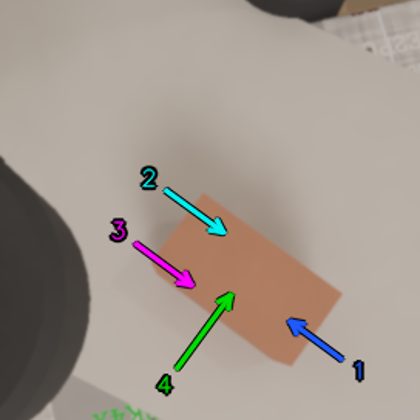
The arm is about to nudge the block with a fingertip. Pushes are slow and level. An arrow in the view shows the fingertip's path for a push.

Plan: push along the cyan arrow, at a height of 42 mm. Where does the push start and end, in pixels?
From (166, 190) to (223, 232)

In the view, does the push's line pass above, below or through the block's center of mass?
Above it

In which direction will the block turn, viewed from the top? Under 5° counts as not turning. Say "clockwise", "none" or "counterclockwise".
clockwise
